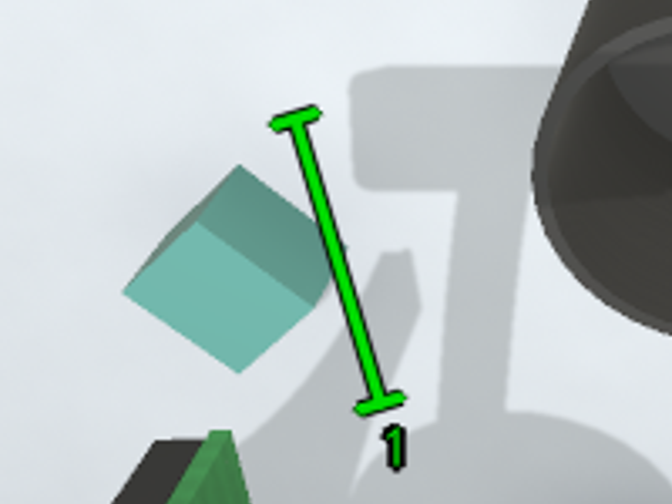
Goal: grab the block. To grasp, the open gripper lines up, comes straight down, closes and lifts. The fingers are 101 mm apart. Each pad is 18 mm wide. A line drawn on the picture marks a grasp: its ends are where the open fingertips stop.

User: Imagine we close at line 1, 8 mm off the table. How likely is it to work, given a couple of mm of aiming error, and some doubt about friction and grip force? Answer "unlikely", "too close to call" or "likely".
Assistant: unlikely
